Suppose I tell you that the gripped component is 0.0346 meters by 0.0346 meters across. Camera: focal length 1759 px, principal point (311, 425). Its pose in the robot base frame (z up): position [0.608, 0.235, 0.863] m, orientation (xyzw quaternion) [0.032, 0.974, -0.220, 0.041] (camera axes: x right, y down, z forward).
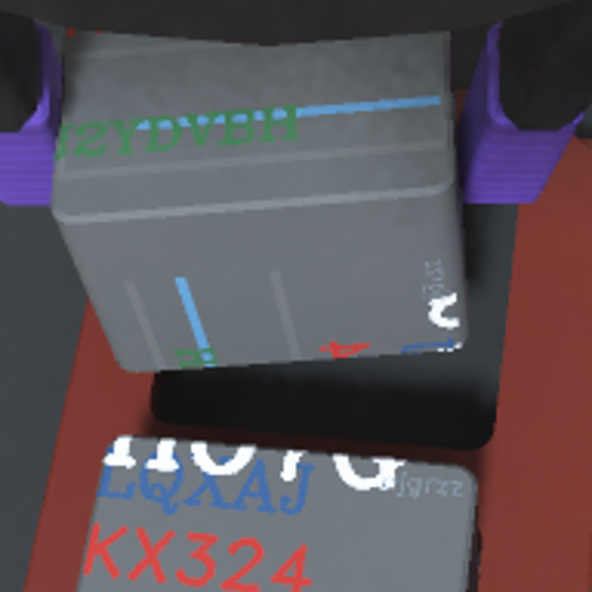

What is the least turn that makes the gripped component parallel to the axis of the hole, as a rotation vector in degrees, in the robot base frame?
[-3, -2, 0]
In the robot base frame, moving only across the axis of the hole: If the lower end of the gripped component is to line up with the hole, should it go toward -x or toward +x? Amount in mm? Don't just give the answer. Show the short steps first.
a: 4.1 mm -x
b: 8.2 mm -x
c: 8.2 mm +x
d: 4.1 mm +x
Move to the right ≈ 3.7 mm, along [-0.99, -0.11, 0.00]
Move away from the viewer ≈ -4.0 mm, along [0.11, -0.99, 0.00]
x: 3.7 × -0.99 + -4.0 × 0.11 = -4.1 mm
Answer: a
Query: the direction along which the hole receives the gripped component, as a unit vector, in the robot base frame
[0.00, 0.00, -1.00]
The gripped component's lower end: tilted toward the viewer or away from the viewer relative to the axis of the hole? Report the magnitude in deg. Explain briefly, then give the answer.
Lower end at (291, 217)
20 mm back along its center line: (261, 91)
If it were straight, that would be at (268, 100)
The difference has a component of 10.8 px away from the viewer
At about 8.95 px/mm, that's 10.8 / 8.95 = 1.2 mm
Its upper end leans asin(1.2 / 20) = 3° that way, so its lower end points toward the viewer
Answer: 3° toward
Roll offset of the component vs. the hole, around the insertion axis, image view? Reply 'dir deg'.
ccw 9
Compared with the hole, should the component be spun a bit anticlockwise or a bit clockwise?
clockwise
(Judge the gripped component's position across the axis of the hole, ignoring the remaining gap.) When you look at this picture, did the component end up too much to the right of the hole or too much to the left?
left
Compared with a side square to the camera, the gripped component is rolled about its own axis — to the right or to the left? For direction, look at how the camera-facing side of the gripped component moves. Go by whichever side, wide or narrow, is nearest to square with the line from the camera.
left
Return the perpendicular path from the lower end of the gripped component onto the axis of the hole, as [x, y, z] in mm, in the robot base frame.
[-4.1, 3.6, 0.0]
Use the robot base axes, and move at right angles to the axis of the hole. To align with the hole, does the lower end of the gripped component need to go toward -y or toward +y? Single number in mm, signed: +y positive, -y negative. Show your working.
Move to the right ≈ 3.7 mm, along [-0.99, -0.11, 0.00]
Move away from the viewer ≈ -4.0 mm, along [0.11, -0.99, 0.00]
y: 3.7 × -0.11 + -4.0 × -0.99 = 3.6 mm
Answer: +3.6
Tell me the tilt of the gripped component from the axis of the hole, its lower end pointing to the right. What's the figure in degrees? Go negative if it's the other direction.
+1
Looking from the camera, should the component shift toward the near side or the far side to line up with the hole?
Near side
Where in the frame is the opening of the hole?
(339, 284)
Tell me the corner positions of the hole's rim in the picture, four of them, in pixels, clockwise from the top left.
(202, 132), (524, 153), (492, 452), (144, 421)
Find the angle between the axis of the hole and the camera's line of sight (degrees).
30
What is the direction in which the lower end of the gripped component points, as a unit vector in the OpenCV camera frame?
[0.12, 0.47, 0.87]
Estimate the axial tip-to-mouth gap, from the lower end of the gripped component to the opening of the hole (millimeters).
8.2
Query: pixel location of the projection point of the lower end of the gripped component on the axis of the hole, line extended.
(333, 243)
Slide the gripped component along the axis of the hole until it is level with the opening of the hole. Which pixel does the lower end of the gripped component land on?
(299, 258)
